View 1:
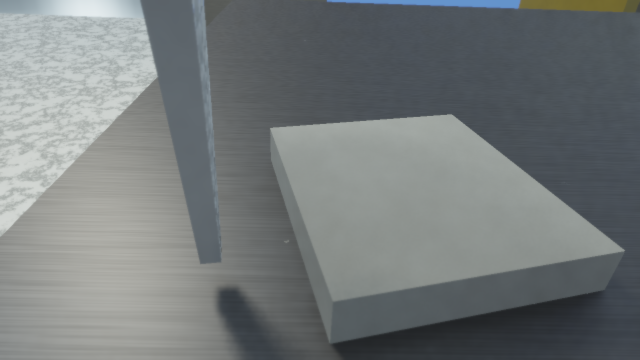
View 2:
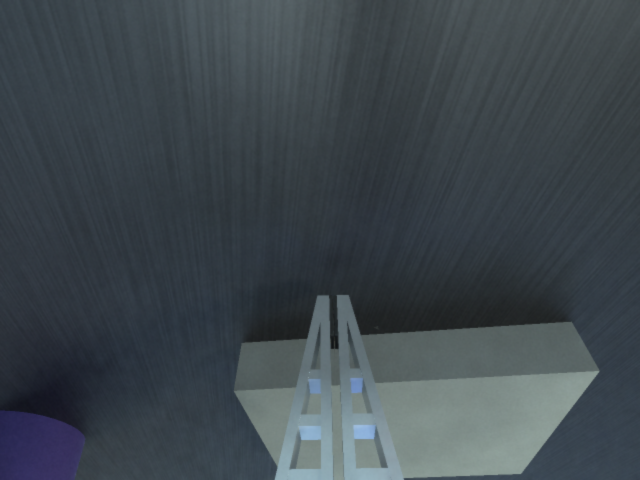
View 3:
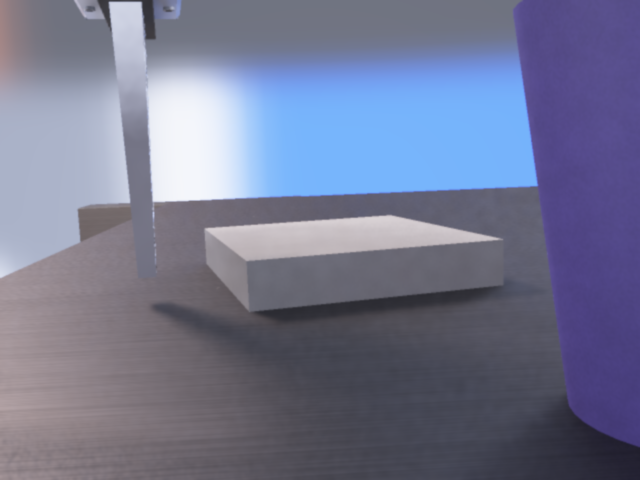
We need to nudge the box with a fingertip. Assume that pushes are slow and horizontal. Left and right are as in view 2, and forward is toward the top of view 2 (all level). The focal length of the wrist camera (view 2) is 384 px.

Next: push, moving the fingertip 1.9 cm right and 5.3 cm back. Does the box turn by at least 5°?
No.

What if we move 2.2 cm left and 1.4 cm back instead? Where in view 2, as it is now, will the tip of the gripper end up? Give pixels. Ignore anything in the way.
(267, 328)

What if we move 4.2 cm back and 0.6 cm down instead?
(330, 357)
